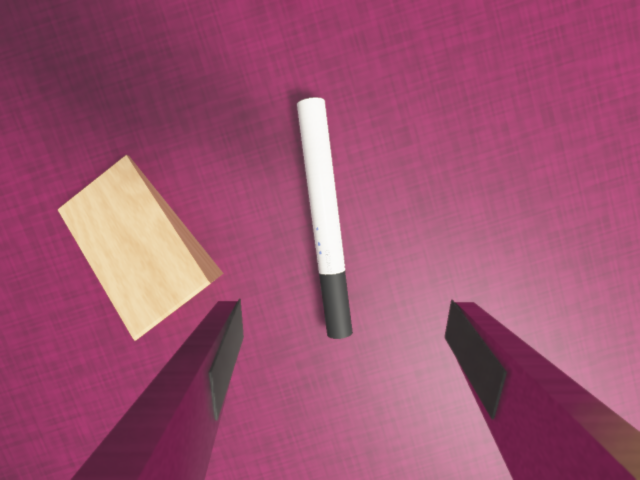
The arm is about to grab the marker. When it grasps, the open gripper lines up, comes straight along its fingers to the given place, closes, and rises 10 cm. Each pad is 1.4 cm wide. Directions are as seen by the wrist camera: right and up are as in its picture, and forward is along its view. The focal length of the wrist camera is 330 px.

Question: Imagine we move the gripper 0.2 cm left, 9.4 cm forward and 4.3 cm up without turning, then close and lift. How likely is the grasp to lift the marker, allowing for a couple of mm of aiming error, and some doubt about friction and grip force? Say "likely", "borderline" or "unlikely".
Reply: borderline

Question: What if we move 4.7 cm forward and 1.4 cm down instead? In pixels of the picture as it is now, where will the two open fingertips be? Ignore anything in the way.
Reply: [267, 325] and [407, 326]

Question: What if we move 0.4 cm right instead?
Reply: [256, 318] and [460, 318]
